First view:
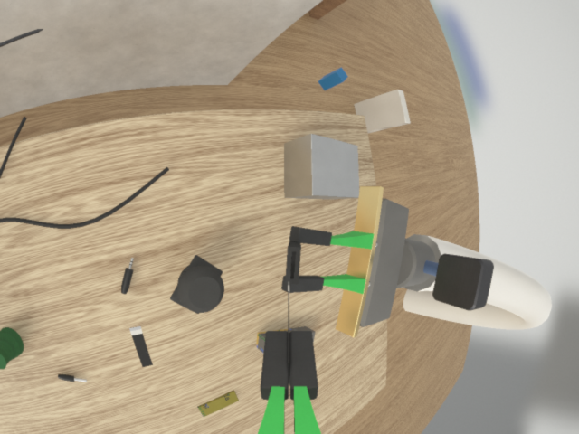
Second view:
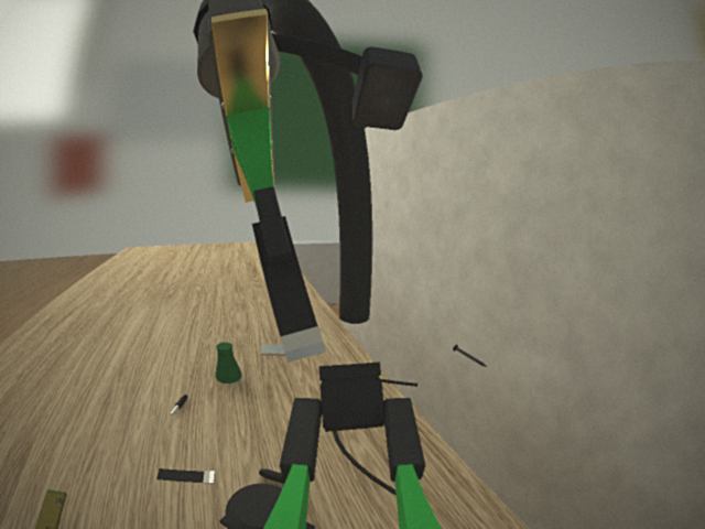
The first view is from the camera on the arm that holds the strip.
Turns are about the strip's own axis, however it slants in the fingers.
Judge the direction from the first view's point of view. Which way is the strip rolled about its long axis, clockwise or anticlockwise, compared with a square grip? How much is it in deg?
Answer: Anticlockwise, 1°
